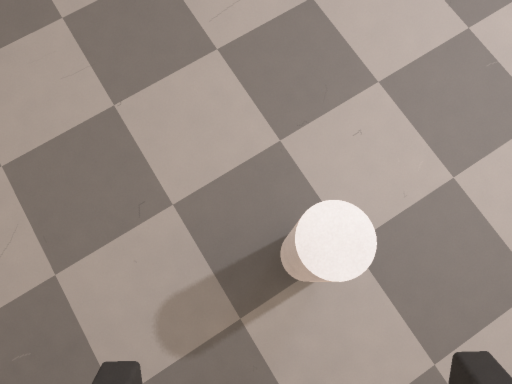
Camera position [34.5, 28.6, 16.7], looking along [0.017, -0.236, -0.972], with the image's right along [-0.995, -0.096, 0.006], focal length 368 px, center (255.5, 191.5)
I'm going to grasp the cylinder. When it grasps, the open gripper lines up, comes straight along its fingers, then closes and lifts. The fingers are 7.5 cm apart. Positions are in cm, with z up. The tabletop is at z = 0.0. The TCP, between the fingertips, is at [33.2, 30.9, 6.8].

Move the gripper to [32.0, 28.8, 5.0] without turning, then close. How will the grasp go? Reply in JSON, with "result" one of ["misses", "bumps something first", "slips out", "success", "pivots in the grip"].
{"result": "slips out"}

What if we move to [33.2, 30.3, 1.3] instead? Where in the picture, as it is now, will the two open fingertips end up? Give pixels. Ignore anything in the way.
[187, 329] and [376, 324]

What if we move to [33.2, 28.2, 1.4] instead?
[193, 275] and [377, 271]

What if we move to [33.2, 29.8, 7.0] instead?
[146, 338] and [448, 330]

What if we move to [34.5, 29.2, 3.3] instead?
[143, 300] and [356, 295]
